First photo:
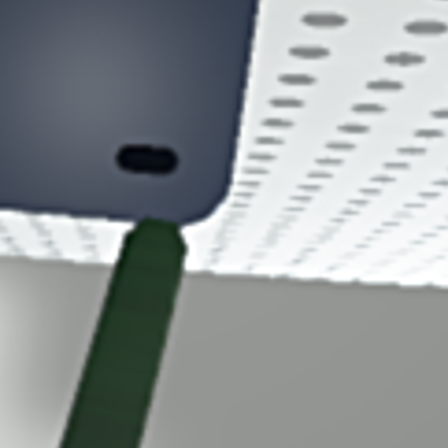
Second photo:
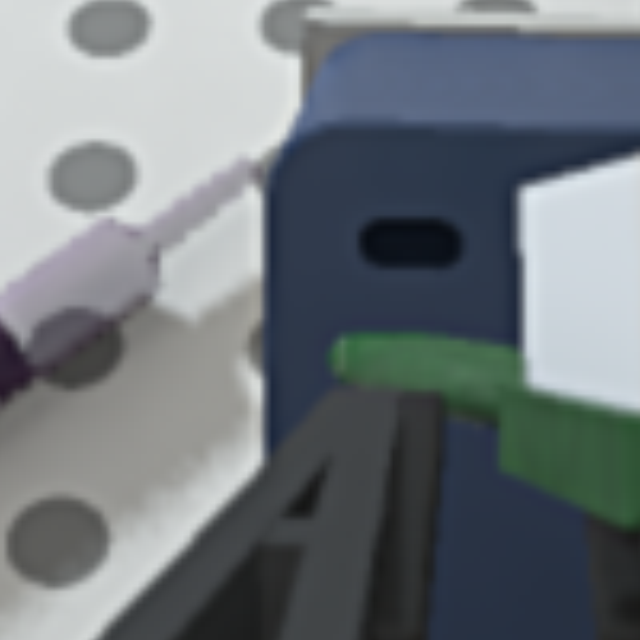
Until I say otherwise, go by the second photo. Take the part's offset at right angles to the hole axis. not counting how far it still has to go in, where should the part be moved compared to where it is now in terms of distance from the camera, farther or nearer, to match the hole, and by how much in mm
nearer, 2.5 mm
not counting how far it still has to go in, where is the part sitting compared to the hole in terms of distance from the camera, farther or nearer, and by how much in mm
farther, 2.5 mm
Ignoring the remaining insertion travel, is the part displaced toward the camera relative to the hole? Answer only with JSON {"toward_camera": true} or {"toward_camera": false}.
{"toward_camera": false}
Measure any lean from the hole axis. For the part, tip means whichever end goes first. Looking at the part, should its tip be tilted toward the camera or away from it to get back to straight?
toward
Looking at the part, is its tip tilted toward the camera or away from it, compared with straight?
away
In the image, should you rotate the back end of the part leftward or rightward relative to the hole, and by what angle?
Leftward, 7°
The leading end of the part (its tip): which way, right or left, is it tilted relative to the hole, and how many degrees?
Left, 7°
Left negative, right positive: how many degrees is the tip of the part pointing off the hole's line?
-7°
